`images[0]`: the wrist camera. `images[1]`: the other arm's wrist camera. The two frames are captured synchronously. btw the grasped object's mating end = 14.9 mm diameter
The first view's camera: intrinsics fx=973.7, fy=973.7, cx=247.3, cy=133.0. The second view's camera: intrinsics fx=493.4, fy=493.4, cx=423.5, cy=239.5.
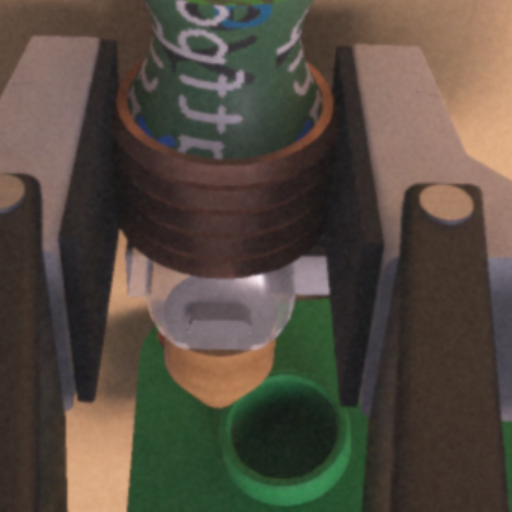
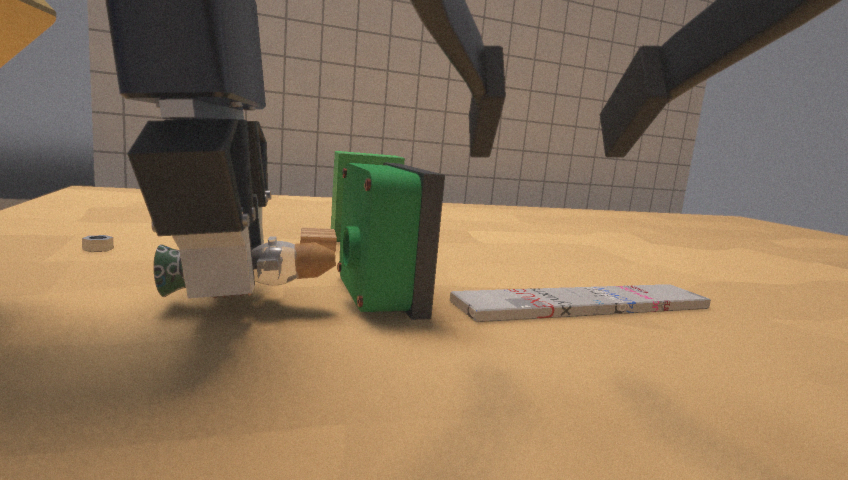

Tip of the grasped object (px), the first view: (218, 389)
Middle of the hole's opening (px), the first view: (283, 425)
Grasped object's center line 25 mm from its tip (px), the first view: (221, 264)
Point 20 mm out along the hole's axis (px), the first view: (271, 347)
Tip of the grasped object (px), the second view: (335, 258)
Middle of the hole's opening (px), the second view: (345, 247)
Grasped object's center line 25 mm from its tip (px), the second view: (274, 262)
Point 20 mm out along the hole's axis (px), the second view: (299, 246)
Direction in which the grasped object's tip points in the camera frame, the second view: [0.98, -0.06, 0.18]
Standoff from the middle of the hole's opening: 5.8 mm
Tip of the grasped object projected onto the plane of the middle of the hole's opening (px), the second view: (349, 258)
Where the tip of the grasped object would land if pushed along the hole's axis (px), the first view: (223, 410)
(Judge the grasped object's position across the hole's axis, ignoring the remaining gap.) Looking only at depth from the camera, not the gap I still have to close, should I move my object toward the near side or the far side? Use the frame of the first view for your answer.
Toward the near side.
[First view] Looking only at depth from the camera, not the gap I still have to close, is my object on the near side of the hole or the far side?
It's on the far side.
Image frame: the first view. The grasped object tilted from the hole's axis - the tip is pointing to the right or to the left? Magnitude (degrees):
8.8 deg left
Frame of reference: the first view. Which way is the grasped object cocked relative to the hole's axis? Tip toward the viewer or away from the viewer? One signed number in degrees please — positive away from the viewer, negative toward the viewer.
-5.3
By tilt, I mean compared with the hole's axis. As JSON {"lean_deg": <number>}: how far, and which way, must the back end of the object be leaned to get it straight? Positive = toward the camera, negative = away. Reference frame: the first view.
{"lean_deg": 5.3}
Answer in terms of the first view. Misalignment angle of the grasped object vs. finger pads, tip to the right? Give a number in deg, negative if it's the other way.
0.0
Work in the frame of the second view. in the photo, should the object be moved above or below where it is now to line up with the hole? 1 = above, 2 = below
1
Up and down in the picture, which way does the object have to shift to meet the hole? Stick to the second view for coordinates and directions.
Up
